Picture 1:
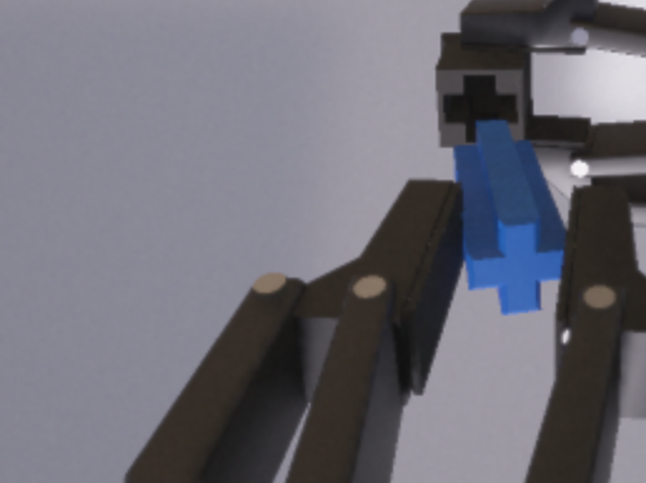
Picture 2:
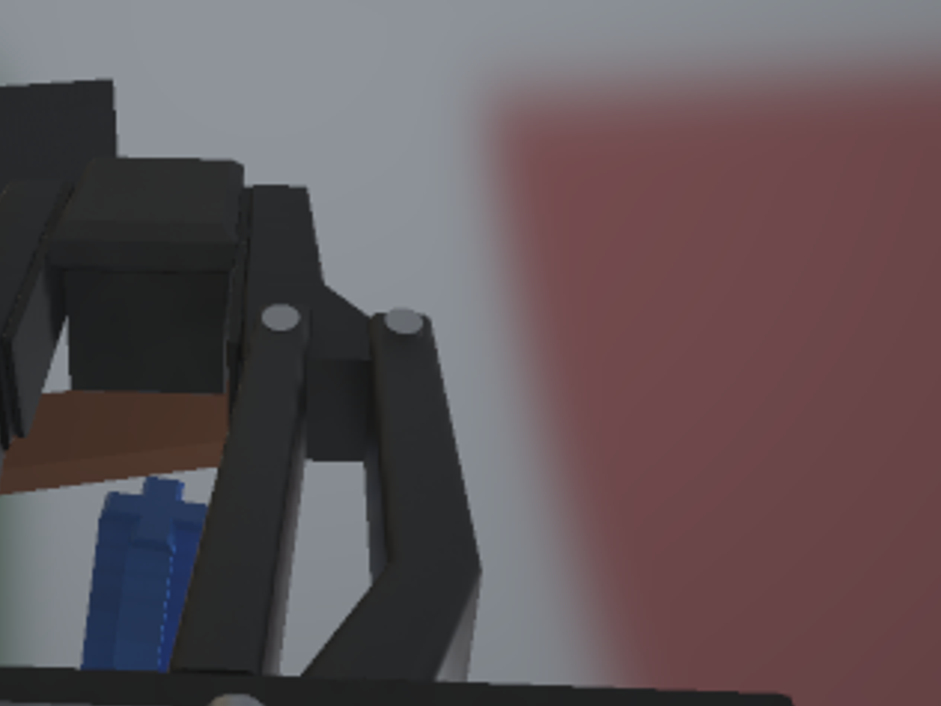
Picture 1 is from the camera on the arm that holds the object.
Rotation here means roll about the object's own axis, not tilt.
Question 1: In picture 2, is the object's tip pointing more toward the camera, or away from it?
toward

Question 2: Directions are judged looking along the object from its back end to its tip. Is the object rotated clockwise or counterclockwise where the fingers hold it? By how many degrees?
counterclockwise, 1°

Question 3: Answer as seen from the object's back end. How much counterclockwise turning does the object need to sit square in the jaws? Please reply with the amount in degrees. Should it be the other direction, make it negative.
-1

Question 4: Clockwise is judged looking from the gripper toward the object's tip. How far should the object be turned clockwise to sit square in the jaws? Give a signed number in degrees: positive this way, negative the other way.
1
